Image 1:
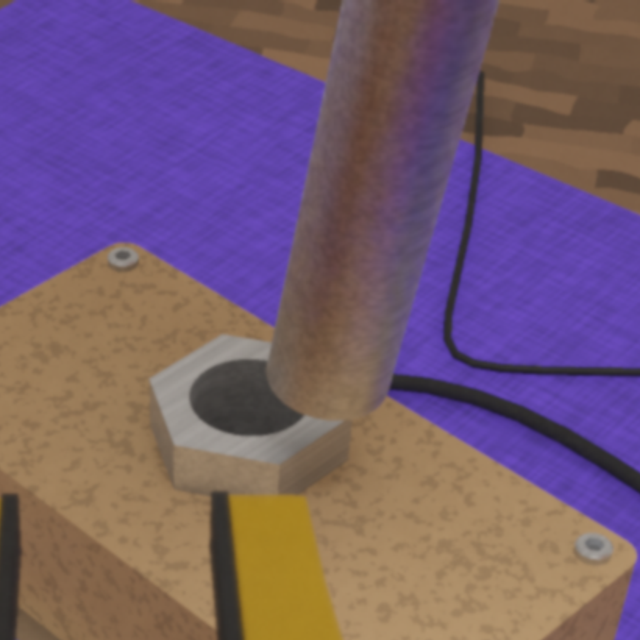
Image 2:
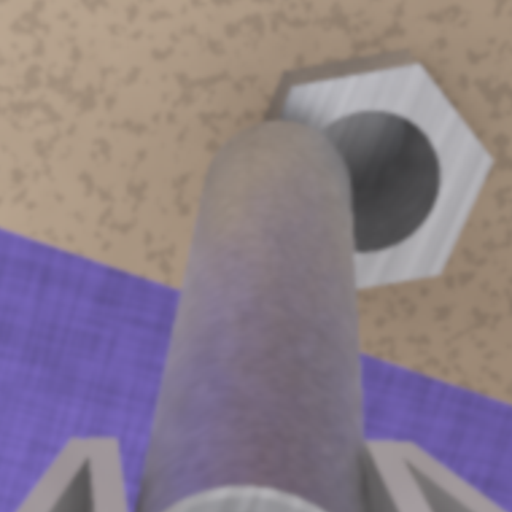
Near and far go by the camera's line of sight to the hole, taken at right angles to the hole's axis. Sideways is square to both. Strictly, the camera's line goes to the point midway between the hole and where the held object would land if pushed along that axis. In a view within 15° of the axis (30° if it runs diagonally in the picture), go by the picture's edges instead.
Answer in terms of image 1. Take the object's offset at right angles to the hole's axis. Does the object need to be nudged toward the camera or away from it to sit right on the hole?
Away from it
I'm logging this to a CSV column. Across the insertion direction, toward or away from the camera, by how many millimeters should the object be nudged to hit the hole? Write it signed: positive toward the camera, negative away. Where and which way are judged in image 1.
-5.6
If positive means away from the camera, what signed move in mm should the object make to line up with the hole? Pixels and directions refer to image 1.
+5.6 mm
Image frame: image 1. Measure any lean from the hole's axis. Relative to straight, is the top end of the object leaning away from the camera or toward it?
It leans 4 degrees toward the camera.
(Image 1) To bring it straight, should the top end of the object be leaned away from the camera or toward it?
Lean it 4 degrees away from the camera.
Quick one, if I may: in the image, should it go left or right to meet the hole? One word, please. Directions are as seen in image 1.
left
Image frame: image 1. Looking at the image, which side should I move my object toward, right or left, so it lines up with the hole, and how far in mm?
Left, 11.2 mm
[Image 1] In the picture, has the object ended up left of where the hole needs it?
No
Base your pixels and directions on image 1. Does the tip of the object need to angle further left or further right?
Further right
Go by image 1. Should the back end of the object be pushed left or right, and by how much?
Left, 7°
